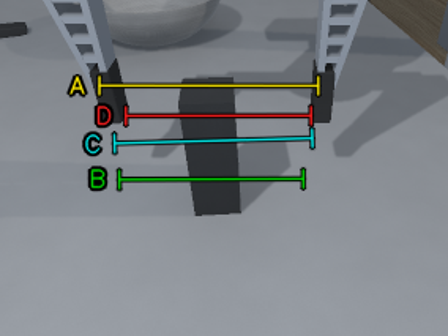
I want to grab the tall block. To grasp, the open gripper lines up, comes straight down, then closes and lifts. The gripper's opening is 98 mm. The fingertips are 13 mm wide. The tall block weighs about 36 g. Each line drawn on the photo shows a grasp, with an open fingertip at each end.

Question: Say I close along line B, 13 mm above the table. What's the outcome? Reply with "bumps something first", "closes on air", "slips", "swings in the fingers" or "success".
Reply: success
